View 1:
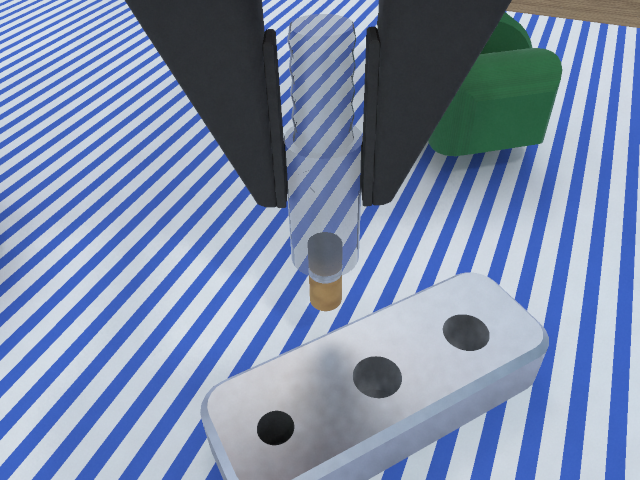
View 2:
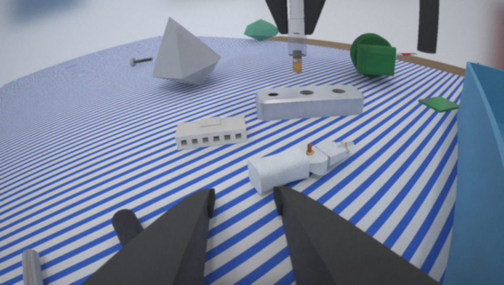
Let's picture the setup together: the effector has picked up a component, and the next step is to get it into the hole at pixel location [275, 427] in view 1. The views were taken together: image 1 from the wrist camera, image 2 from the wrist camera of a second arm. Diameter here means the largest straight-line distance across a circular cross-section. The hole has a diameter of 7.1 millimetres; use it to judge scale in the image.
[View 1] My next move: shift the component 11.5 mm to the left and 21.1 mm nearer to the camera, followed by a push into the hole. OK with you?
Not yet. Tilt the component's top 2 deg nearer to the camera, pivoting on its lower end. Then make that move, and push it straight in.
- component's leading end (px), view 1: (325, 300)
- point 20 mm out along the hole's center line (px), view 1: (266, 364)
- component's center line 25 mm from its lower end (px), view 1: (324, 200)
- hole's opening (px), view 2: (273, 94)
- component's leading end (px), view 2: (297, 72)
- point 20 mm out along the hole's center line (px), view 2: (271, 65)
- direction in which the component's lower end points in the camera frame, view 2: [0.04, 0.89, 0.46]
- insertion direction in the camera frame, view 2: [0.06, 0.87, 0.49]
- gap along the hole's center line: 10.8 mm
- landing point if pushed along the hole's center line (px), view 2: (297, 86)
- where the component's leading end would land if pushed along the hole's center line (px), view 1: (326, 333)
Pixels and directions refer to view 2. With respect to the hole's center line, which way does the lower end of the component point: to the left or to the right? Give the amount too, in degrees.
left, 1 deg
